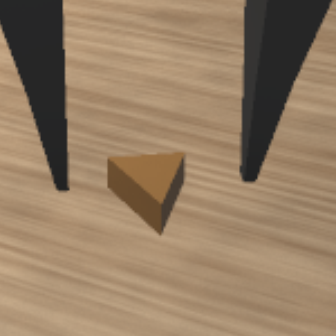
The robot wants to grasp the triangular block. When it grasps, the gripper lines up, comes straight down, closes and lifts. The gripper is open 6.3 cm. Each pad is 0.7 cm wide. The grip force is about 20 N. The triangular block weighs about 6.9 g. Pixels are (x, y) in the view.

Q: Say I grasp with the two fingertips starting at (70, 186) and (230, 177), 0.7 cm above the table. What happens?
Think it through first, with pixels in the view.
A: Way in: clear.
The fingers overlap it by 0.7 cm from their tips.
Width at the pads: 2.5 cm
Once gripped, the pads press on it about 25° from head-on.
Weight: about 6.9 g
Center of mass: (151, 185), 0.2 cm horizontally from the middle of where it's gripped
The pads can hold that.
Answer: It's held firmly, and lifts cleanly.
